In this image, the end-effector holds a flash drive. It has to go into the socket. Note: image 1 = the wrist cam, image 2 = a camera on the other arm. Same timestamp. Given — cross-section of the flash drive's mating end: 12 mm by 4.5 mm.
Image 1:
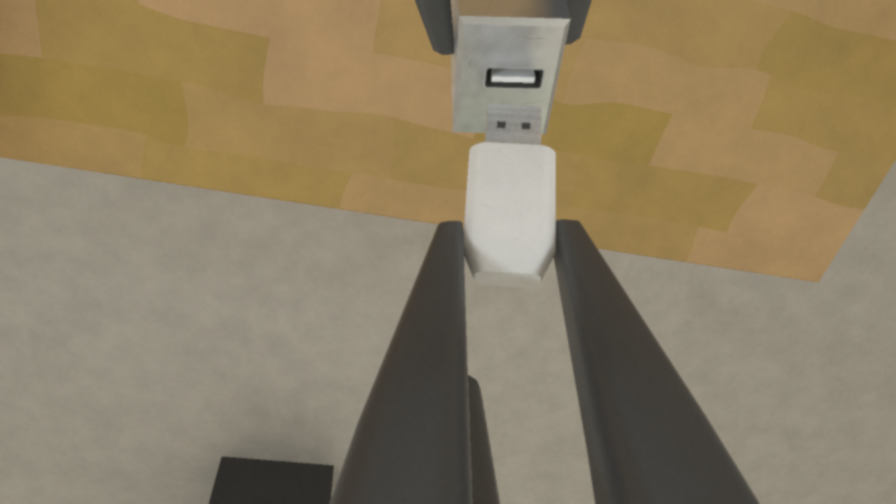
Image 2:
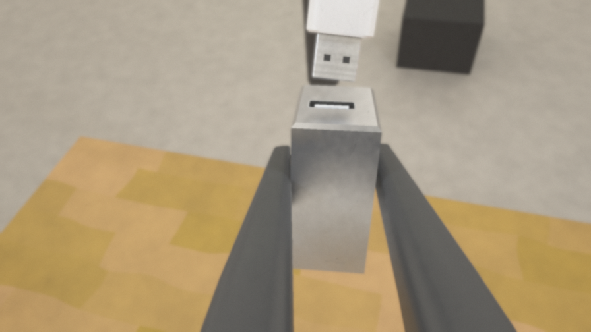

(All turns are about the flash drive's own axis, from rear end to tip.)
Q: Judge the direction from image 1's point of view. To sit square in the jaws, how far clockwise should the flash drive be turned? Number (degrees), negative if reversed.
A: 0
